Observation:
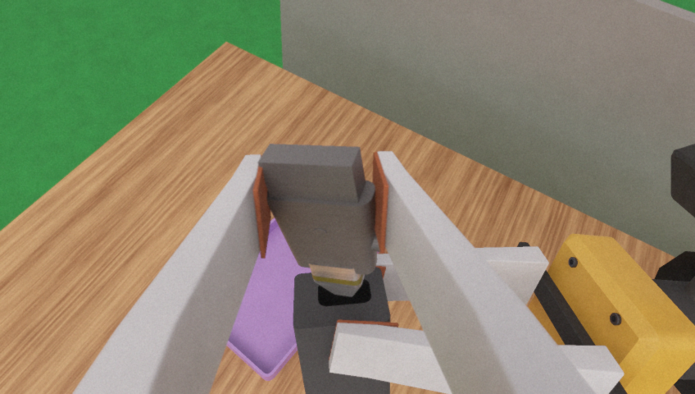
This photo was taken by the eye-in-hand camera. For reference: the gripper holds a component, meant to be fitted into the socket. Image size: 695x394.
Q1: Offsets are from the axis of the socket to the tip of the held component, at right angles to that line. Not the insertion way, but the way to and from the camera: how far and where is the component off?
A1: 5 mm too close to the camera

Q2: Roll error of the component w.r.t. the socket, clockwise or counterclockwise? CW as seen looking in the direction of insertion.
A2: Clockwise

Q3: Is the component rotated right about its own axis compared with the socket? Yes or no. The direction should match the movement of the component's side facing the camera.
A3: No

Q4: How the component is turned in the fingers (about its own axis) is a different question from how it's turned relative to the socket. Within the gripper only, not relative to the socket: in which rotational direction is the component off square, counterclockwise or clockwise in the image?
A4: Clockwise

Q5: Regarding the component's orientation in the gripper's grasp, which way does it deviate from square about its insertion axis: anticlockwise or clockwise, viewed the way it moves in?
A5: Clockwise

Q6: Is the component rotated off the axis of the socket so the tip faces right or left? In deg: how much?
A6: Right, 6.5°

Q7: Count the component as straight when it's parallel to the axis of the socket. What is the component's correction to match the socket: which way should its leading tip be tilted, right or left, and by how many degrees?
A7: Left, 6.5 degrees

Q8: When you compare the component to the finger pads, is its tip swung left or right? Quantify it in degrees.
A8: Right, 10.1°

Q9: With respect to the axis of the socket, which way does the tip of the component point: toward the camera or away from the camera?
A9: Away

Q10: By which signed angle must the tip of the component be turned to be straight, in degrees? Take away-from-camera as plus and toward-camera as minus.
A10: -7.6°

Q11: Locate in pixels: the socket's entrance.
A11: (344, 292)

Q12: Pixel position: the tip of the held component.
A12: (344, 290)

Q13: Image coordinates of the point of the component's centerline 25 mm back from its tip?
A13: (333, 249)

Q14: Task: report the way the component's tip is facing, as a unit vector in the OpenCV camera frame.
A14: [0.16, 0.73, 0.66]

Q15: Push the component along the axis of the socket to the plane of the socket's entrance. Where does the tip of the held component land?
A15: (345, 300)
